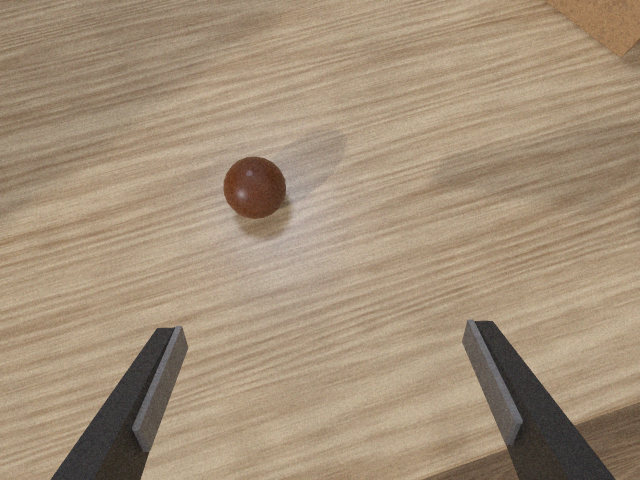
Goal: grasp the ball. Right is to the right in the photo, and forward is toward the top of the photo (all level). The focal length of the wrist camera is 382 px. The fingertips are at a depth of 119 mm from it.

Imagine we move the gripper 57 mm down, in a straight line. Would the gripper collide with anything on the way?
No.

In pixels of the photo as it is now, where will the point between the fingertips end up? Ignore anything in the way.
(324, 342)

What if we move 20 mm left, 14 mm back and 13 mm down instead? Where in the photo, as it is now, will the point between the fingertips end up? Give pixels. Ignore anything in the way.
(265, 377)

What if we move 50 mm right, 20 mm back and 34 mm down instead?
(455, 392)

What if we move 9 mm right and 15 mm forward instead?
(352, 285)

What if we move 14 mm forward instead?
(324, 288)

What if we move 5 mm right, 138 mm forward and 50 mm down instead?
(332, 80)

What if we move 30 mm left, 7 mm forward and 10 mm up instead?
(223, 306)

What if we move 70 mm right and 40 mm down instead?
(494, 340)
